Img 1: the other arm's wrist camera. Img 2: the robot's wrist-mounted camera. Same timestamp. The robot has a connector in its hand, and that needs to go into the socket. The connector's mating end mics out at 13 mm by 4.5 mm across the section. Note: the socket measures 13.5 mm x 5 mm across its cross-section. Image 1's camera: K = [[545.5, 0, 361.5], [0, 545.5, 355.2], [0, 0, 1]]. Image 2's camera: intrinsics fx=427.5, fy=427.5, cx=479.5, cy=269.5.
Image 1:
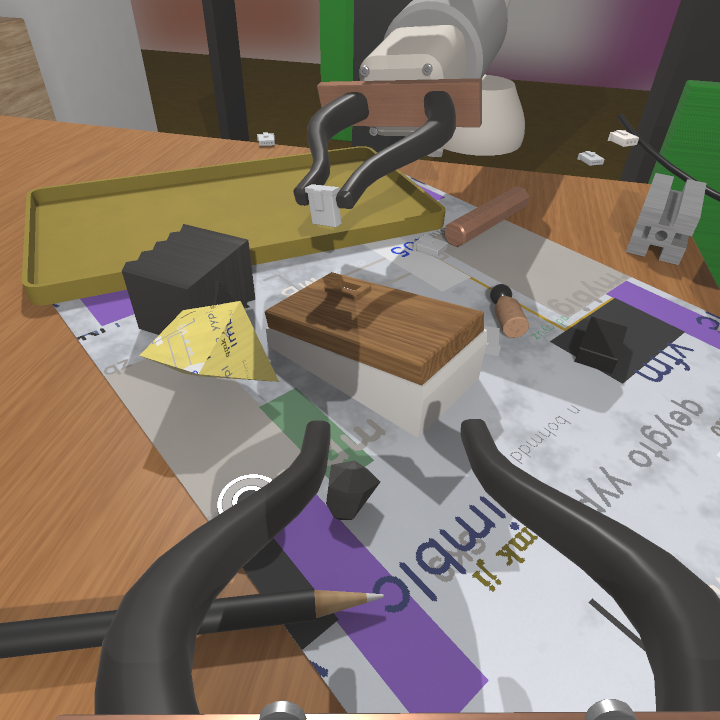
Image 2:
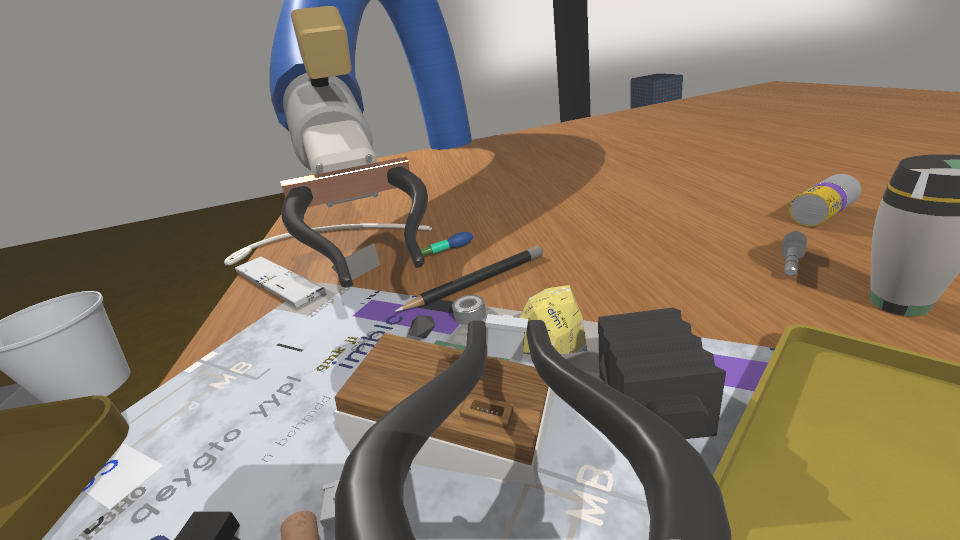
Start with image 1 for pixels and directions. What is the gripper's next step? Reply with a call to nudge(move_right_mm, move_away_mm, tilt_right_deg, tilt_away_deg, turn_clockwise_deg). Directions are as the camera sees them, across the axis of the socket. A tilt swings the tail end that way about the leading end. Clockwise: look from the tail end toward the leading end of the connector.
nudge(4.8, -2.8, -1, 0, 6)
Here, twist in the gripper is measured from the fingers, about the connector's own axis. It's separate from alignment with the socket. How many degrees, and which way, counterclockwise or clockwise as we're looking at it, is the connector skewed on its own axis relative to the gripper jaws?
11 degrees clockwise
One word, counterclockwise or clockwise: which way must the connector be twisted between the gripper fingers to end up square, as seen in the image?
counterclockwise
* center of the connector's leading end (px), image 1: (326,224)
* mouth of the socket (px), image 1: (347,285)
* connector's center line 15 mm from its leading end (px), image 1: (322,189)
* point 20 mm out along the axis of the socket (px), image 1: (341,244)
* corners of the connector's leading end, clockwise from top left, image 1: (312,224), (318,220), (342,224), (335,227)
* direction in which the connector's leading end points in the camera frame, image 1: [0.10, 0.83, 0.55]
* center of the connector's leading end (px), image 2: (505,354)
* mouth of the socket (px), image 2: (487,408)
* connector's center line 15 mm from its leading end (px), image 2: (506,322)
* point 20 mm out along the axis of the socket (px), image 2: (489,371)
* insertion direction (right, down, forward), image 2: [-0.03, 0.86, 0.52]
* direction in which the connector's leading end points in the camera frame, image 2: [-0.01, 0.86, 0.52]
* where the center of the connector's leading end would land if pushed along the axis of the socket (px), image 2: (500,408)
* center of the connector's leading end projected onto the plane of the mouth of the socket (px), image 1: (336,284)
